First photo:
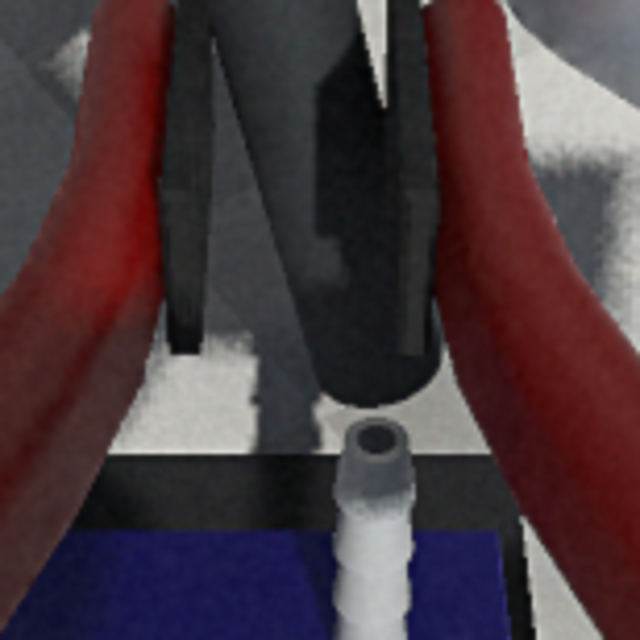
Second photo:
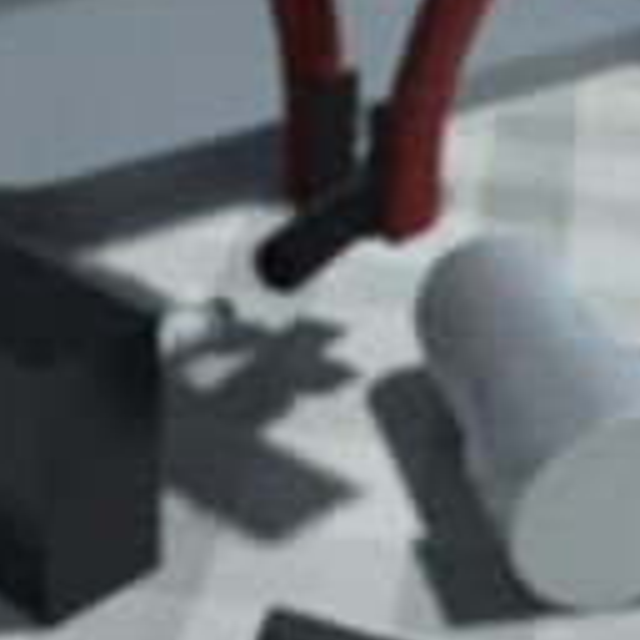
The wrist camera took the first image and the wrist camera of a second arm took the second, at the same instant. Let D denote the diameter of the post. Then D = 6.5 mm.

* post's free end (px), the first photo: x=376, y=439
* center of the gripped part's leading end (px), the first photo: x=379, y=364
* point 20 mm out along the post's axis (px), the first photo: x=382, y=241
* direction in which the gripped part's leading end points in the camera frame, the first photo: [0.22, 0.79, 0.58]
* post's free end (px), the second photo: x=225, y=311
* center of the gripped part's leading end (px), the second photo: x=276, y=266
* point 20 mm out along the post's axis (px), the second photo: x=314, y=271
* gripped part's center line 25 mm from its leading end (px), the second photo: x=352, y=210
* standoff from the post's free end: 11 mm
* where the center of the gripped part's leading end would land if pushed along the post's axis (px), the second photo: x=225, y=289
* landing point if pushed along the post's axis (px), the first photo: x=376, y=473
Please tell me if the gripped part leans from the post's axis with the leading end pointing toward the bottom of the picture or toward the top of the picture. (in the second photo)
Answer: down
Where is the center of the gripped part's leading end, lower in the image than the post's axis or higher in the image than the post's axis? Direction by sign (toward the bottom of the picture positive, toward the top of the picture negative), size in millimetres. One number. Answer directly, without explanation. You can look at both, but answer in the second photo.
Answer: -3
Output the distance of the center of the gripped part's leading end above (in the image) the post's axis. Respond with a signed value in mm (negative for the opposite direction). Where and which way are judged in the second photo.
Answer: +3
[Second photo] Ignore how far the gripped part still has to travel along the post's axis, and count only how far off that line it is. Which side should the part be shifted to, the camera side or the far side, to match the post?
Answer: The far side, 2 mm.
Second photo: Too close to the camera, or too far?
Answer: Too close.
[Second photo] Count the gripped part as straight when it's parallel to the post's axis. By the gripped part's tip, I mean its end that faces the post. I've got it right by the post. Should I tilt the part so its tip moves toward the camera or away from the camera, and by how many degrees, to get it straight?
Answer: Tip away from the camera, 10°
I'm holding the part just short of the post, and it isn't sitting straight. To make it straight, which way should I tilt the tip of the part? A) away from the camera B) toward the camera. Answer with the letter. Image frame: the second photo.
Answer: A
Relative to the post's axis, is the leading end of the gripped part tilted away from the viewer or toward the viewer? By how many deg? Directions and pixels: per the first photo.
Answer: away, 1°
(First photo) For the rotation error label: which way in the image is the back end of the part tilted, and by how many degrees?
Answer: Left, 13°
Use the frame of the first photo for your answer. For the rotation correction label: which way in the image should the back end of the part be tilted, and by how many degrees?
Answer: Right, 13°
